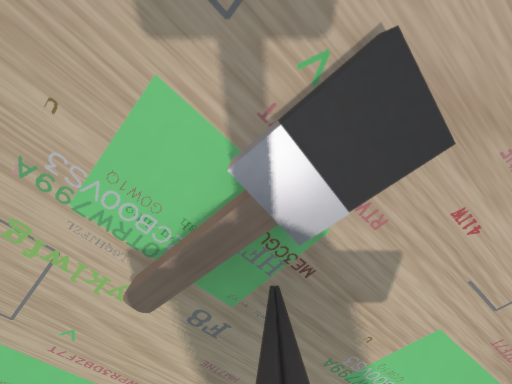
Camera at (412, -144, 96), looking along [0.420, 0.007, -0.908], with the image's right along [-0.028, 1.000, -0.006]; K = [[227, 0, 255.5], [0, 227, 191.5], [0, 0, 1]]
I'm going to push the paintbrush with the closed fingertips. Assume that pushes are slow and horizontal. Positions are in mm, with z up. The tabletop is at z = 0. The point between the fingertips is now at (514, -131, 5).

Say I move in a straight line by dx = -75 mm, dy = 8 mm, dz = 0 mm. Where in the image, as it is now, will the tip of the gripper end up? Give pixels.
(303, 160)

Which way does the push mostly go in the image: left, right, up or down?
up

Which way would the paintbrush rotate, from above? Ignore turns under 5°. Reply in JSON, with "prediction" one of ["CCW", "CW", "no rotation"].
{"prediction": "CCW"}
